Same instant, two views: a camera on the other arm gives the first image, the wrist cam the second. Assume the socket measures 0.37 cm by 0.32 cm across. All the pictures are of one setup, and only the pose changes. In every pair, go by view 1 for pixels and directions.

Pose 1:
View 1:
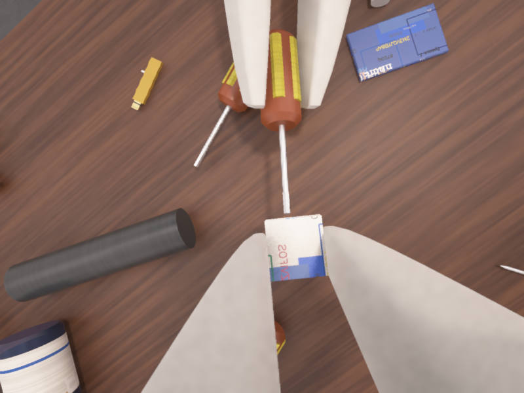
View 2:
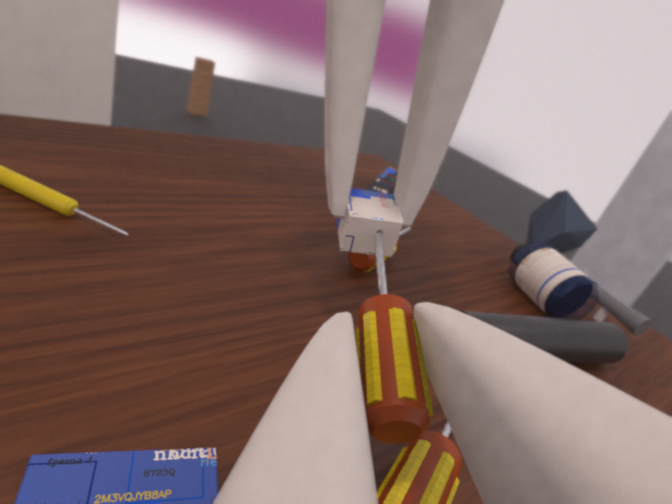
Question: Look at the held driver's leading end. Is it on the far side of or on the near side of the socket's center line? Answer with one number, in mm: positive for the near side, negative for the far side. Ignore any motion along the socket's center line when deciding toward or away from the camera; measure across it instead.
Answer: 0
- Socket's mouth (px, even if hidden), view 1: (284,218)
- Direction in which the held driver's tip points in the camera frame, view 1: [0.05, 0.98, -0.20]

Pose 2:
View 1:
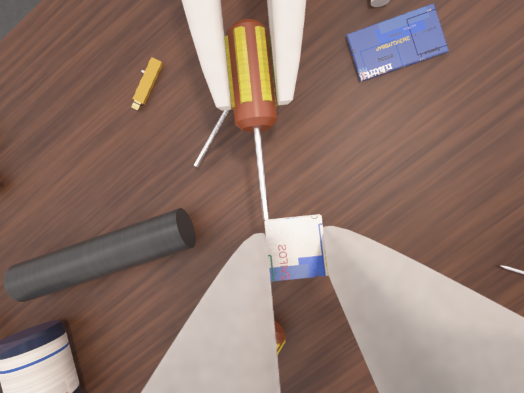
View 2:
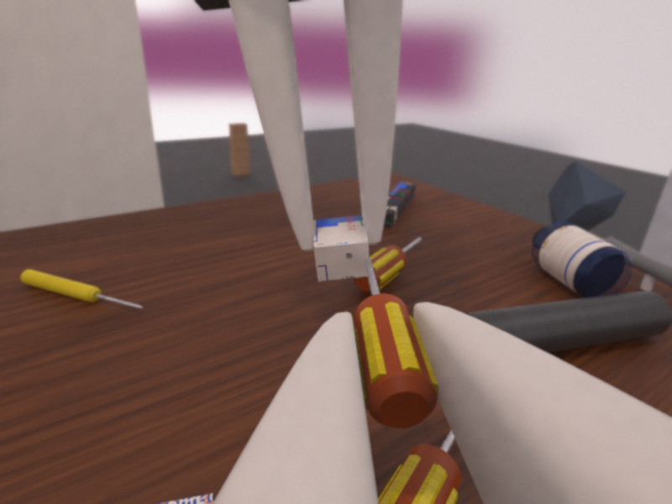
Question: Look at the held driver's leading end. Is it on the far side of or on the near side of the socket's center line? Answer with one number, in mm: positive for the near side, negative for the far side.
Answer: -3
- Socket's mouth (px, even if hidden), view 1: (284,218)
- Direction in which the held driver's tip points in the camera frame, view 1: [0.10, 0.99, -0.01]

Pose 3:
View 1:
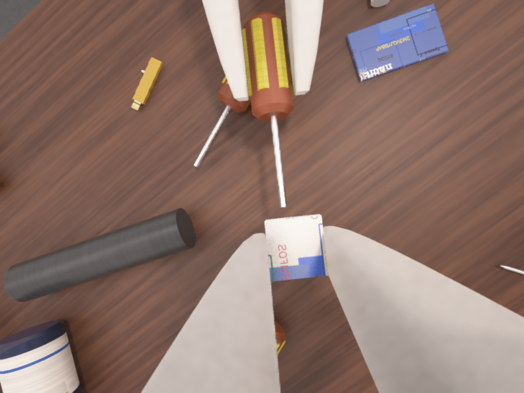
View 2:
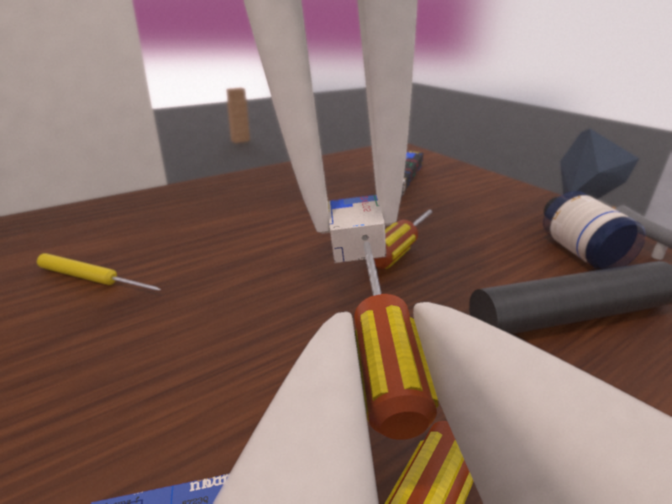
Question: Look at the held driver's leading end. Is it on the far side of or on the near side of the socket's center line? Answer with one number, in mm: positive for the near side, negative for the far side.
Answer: 0
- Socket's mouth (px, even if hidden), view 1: (284,218)
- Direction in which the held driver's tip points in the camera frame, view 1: [0.10, 0.99, -0.10]
